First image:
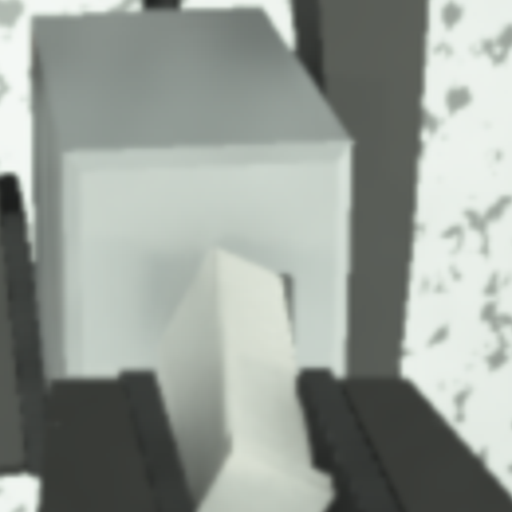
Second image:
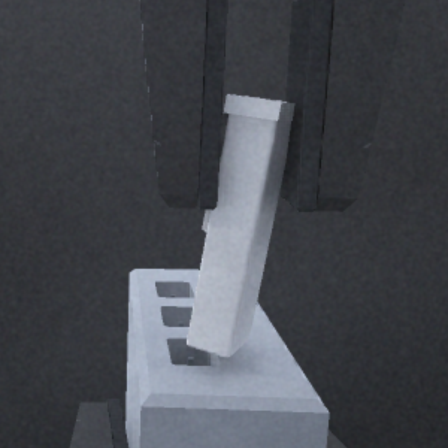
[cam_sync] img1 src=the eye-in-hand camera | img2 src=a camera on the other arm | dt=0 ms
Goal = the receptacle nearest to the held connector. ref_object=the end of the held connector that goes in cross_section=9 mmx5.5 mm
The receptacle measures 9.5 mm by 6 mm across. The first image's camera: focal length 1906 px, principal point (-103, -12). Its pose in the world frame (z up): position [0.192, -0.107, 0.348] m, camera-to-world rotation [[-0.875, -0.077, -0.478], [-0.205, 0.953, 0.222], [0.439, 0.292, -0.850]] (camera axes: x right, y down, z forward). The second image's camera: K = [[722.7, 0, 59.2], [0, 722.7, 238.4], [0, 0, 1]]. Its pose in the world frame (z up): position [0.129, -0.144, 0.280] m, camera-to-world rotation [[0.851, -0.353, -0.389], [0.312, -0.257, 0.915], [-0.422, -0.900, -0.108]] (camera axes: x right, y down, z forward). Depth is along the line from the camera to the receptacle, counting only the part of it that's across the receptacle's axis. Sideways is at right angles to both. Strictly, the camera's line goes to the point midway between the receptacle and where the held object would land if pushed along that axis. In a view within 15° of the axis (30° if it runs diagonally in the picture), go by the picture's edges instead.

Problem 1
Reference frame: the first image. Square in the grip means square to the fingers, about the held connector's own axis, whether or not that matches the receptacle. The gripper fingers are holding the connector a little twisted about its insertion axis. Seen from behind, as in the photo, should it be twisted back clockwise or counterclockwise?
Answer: Counterclockwise

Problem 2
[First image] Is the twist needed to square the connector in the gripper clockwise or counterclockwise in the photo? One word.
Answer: counterclockwise

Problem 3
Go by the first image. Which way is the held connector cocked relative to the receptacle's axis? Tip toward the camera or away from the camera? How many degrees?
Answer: 3° away

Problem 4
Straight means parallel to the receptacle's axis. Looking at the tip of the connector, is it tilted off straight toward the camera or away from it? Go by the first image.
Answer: Away

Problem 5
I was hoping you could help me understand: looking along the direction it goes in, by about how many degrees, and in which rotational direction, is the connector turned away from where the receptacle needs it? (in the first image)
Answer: 26° clockwise

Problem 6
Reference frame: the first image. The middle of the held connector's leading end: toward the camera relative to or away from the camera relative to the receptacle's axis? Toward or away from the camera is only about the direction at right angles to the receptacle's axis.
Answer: toward

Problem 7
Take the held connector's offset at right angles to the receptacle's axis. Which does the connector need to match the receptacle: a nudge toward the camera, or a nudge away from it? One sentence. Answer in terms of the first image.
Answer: It needs a nudge away from the camera.

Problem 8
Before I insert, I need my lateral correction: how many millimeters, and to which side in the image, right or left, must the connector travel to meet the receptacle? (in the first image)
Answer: 1.5 mm, right

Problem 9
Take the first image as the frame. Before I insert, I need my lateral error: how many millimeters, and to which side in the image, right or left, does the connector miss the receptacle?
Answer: 1.5 mm, left

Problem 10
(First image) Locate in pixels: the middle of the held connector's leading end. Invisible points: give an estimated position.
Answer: (219, 312)

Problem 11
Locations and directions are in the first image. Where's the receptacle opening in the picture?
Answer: (251, 334)

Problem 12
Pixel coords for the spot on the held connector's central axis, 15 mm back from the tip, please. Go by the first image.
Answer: (228, 416)

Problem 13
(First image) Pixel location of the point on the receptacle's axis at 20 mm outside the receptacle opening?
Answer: (310, 481)

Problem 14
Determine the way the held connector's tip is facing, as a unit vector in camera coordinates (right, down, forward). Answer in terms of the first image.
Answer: [0.12, -0.28, 0.95]

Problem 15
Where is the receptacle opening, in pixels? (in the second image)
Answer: (192, 351)

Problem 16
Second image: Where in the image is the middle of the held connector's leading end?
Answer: (218, 342)

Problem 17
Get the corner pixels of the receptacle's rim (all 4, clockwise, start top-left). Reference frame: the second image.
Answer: (166, 337), (211, 339), (221, 366), (171, 365)

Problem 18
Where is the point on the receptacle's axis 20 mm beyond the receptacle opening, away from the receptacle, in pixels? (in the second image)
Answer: (199, 197)

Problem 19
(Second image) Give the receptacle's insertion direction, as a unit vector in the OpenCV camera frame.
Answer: [0.00, 0.98, 0.22]

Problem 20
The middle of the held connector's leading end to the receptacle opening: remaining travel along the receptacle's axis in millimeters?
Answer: 2.4 mm

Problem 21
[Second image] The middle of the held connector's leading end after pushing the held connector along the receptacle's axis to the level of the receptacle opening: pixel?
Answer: (217, 361)

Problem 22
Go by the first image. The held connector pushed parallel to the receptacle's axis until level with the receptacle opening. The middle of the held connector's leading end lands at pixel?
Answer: (213, 297)
